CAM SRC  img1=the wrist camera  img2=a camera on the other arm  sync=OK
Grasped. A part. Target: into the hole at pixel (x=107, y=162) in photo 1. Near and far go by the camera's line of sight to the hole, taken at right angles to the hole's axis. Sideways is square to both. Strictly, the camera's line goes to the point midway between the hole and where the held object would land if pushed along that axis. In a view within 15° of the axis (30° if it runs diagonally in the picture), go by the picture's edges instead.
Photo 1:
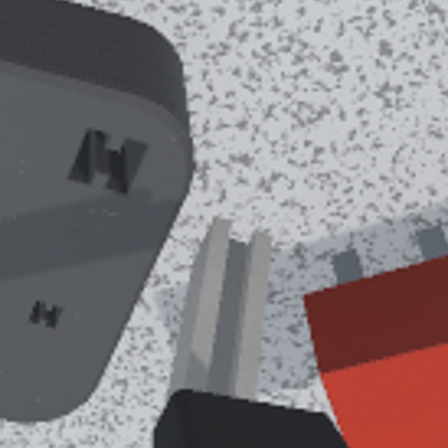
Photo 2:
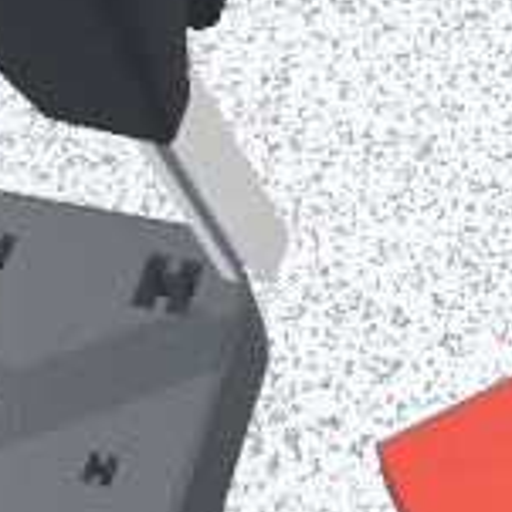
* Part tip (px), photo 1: (232,249)
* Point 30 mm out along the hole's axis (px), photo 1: (112,311)
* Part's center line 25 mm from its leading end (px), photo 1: (214,366)
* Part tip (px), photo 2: (257,258)
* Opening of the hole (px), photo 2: (167,283)
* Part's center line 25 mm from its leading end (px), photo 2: (191,149)
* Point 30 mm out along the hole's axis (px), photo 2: (119,179)
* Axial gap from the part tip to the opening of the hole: 13.0 mm
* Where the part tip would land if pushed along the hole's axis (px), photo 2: (271,299)
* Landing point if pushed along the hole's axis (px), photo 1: (222,188)
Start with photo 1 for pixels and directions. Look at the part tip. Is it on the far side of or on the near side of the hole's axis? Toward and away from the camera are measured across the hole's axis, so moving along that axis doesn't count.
Far side
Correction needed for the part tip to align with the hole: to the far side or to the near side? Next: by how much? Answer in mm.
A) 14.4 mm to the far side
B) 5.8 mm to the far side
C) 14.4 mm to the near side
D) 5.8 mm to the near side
D
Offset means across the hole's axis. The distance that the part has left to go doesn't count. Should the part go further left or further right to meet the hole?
left
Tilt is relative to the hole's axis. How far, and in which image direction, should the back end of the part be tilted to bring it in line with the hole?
9° to the right
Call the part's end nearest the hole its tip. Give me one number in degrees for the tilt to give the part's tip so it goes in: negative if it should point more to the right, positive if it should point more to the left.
+9°
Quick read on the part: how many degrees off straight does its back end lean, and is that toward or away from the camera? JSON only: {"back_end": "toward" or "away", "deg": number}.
{"back_end": "toward", "deg": 8}
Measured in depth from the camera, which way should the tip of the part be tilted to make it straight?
Toward the camera
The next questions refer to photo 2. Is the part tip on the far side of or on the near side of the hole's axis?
Near side
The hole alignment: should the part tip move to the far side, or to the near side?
Far side
